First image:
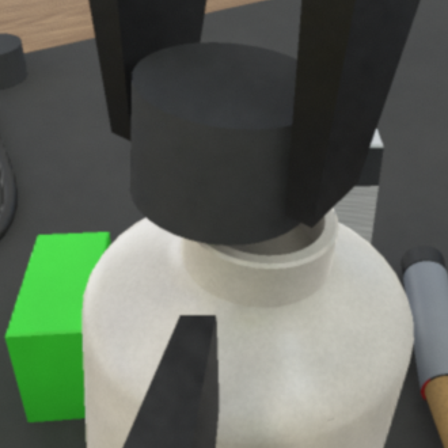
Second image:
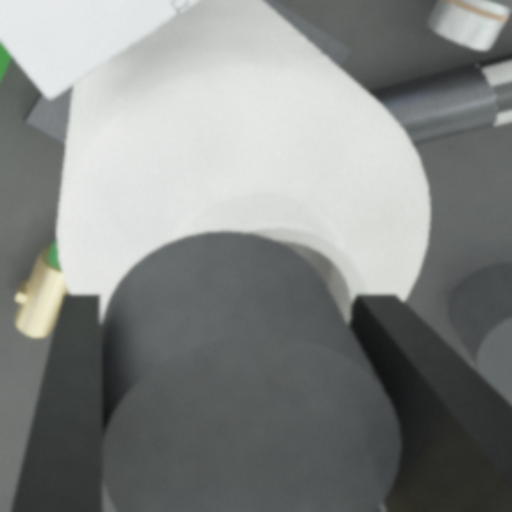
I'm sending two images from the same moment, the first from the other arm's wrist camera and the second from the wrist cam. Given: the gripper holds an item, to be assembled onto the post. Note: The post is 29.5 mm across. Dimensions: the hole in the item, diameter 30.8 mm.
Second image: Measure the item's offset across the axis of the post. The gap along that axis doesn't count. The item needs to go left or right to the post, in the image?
Right
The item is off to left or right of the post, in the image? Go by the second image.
Left
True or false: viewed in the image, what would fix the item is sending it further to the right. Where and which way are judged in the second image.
True
